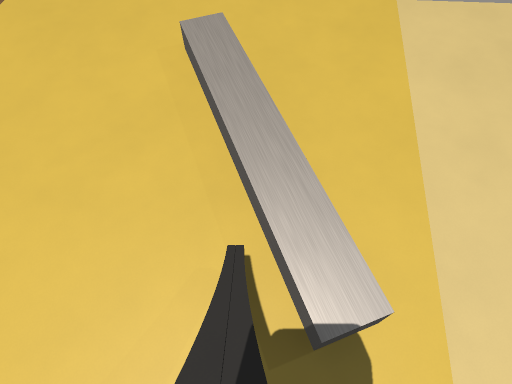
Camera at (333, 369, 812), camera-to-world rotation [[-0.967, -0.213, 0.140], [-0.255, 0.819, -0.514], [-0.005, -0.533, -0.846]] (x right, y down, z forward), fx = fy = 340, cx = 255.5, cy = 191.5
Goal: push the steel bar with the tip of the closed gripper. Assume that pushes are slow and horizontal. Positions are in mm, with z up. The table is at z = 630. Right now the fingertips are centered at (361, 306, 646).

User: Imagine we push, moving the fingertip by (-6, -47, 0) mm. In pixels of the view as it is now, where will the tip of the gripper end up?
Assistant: (269, 182)

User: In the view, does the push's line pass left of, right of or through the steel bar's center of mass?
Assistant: Right of it

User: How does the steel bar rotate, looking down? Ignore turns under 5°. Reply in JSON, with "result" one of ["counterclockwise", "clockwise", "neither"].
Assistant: {"result": "counterclockwise"}

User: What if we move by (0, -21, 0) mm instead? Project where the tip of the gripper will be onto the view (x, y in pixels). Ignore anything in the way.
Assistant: (247, 217)
